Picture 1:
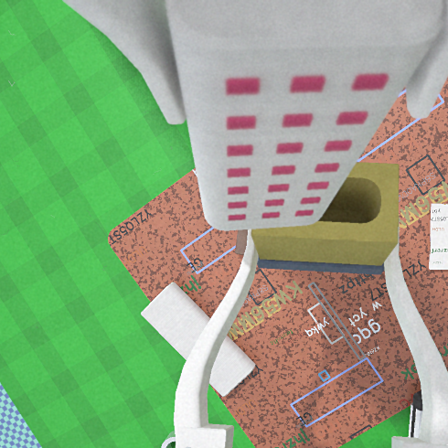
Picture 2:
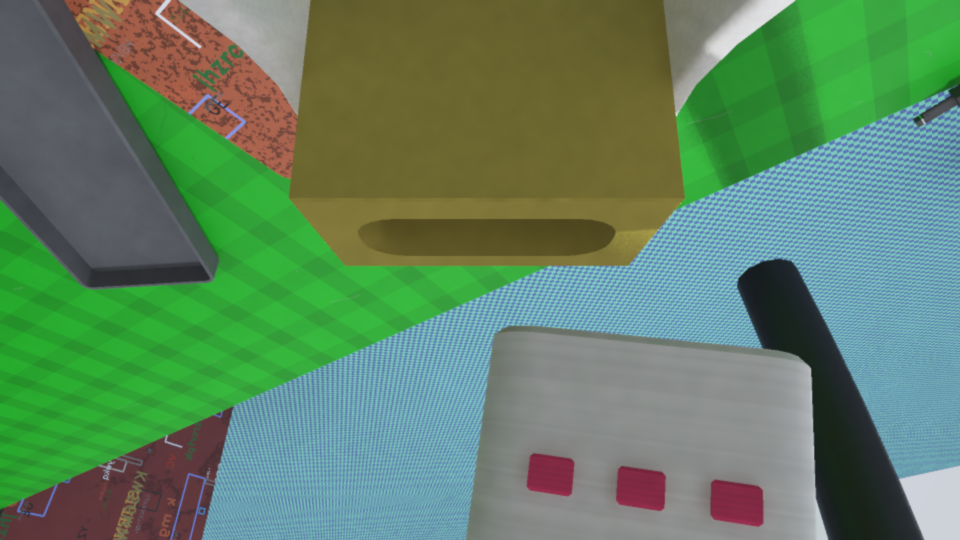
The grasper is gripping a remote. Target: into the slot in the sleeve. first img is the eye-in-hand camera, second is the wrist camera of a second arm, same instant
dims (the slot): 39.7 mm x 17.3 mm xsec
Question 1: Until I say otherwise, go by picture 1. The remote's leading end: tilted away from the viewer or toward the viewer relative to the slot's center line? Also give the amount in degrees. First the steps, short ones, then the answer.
If it were straight, the remote would be seen about 19° from end-on
It's seen about 18° from end-on
Its back end leans 19 - 18 = 1° toward the viewer, so its leading end points away from the viewer
=> Away, 1°

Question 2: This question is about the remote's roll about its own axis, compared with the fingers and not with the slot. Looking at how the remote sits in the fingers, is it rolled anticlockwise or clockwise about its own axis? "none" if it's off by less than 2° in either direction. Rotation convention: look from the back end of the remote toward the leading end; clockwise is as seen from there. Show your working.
Across its leading end, its midline runs from (206, 207) to (320, 200)
Square in the fingers, that would run from (206, 202) to (320, 205)
So it's rolled about 5° anticlockwise
=> Anticlockwise

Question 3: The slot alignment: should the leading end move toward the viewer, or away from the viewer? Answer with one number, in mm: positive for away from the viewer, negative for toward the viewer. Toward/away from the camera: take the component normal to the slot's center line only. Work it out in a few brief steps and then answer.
Picture 1: leading end at (264, 203), slot at (326, 198)
Picture 2: leading end at (641, 348), slot at (486, 239)
Let g be the gap along the axis, d the offset away from picture 1's camera, and s the offset to the right in picture 1
s ≈ -21.1 mm
In picture 1 it looks -4.3 mm out along the axis: 0.33 g + 0.93 d + 0.16 s = -4.3
In picture 2 it looks 14.4 mm out along the axis: 0.94 g + 0.33 d + 0.03 s = 14.4
Solving: g = 18.7 mm, d = -7.6 mm
=> +7.6

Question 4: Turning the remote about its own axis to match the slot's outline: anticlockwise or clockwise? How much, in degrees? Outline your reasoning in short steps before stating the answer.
Across its leading end, its midline runs from (206, 207) to (320, 200)
Matched to the slot, that would run from (206, 198) to (320, 209)
So it's rolled about 9° anticlockwise
=> Clockwise, 9°

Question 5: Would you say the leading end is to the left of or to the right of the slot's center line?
Left
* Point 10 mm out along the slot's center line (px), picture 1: (327, 188)
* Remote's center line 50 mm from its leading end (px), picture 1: (278, 139)
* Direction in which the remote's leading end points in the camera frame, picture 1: [-0.11, 0.22, 0.97]
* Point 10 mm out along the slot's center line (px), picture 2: (486, 301)
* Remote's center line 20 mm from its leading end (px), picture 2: (632, 511)
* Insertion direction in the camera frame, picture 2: [0.00, -0.96, 0.29]
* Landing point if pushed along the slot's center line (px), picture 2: (630, 216)
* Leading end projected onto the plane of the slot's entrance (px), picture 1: (268, 220)
